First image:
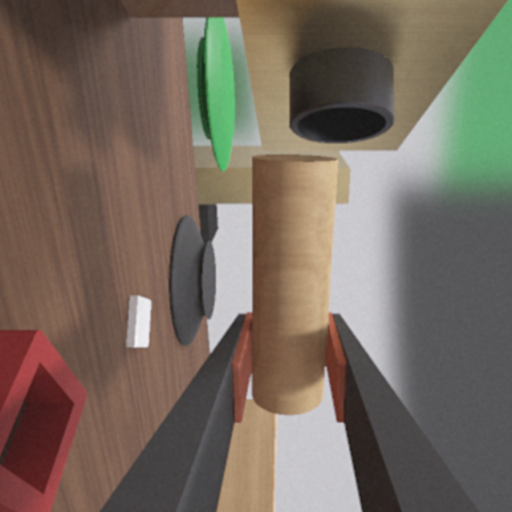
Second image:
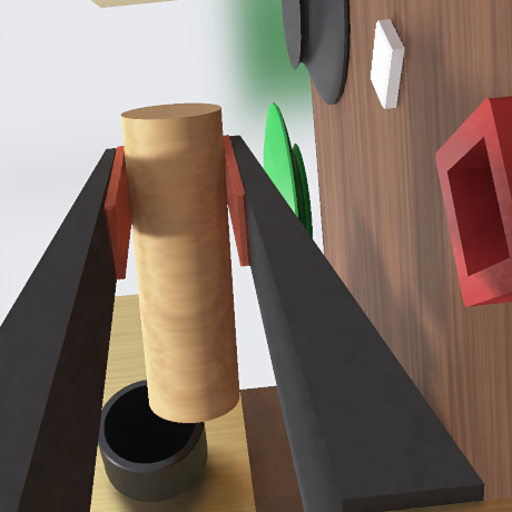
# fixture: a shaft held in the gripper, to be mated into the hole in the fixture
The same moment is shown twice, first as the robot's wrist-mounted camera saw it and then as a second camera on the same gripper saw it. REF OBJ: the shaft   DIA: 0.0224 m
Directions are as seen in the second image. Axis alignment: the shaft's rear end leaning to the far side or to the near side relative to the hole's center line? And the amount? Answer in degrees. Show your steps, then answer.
If it were straight, the shaft would be seen about 37° from end-on
It's seen about 60° from end-on
Its rear end leans 60 - 37 = 23° to the far side, so its leading end points to the near side
=> Far side, 23°
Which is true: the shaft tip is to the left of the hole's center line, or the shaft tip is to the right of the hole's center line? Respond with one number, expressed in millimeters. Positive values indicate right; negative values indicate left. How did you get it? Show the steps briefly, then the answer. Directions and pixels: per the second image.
Leading end at (194, 397), hole at (149, 422)
Gap along the axis ≈ 8.6 mm
Pushed straight in, it lands at (197, 418)
Its miss has a component of 47.7 px right
Scale that way ≈ 3.96 px/mm
Offset = 47.7 / 3.96 = 12.0 mm
=> 12.0
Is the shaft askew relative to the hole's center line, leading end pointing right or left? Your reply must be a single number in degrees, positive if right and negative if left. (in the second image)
-4
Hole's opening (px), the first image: (341, 126)
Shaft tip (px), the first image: (295, 157)
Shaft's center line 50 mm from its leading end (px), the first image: (289, 330)
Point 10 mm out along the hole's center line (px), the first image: (341, 163)
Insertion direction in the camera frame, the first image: [0.00, -1.00, 0.08]
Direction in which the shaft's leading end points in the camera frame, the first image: [0.03, -0.95, -0.31]
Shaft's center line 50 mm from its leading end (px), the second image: (178, 202)
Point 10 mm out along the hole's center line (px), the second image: (144, 397)
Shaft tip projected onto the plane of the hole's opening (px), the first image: (295, 125)
